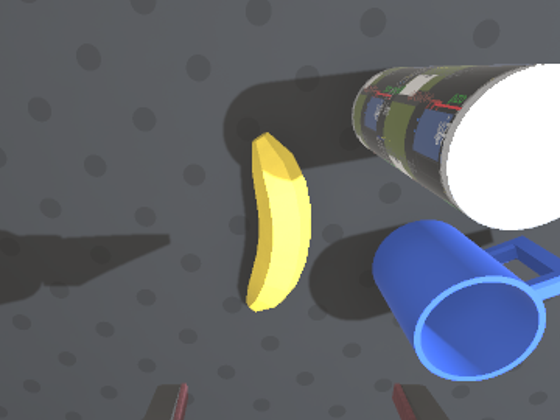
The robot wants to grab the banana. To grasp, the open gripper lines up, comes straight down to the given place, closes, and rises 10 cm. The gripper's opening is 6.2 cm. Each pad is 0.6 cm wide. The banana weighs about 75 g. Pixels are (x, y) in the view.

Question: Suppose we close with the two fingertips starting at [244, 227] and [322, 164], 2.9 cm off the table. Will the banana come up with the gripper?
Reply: No
